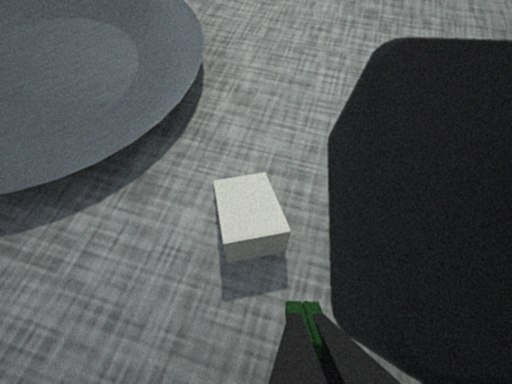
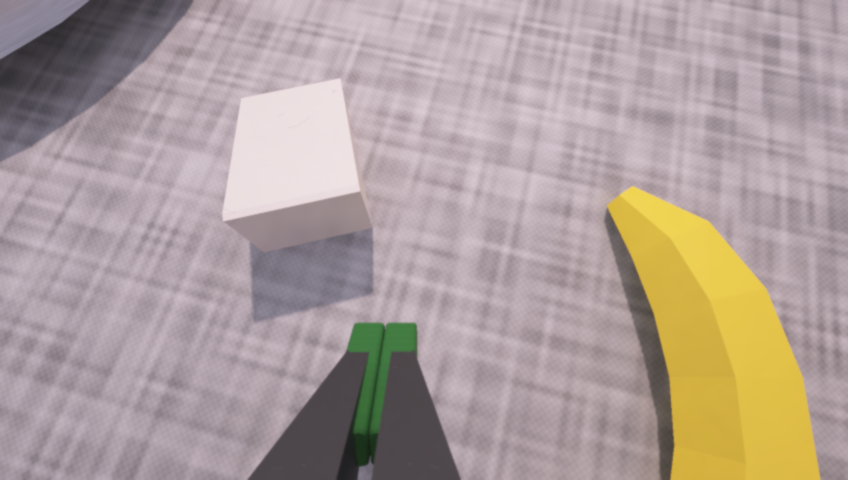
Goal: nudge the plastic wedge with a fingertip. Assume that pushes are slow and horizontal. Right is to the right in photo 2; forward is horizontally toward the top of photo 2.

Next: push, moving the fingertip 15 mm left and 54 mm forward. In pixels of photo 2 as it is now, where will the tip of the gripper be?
(340, 149)

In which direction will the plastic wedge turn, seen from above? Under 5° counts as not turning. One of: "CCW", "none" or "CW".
CCW
